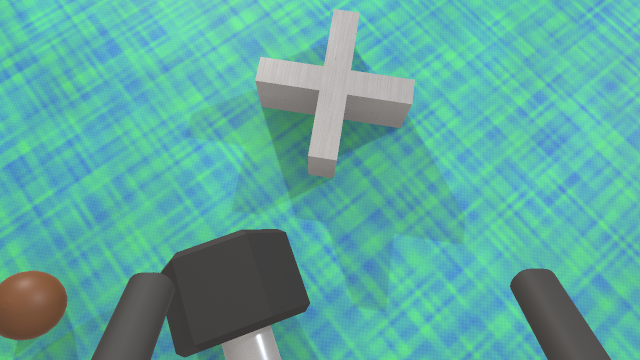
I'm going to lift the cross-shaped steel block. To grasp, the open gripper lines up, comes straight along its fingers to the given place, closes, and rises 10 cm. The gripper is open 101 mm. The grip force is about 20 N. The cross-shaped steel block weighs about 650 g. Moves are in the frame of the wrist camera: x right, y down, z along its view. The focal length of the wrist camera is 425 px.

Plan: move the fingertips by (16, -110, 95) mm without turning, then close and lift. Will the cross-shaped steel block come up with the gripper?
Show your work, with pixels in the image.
Open fingertips: (268, 28) and (459, 28)
Their height above the table: 53 mm
Way in: clear.
Between the pads: nothing. They close 21 mm to the side of it.
Answer: No.

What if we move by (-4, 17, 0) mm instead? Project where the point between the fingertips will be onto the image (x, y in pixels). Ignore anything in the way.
(329, 336)

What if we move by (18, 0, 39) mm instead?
(382, 256)
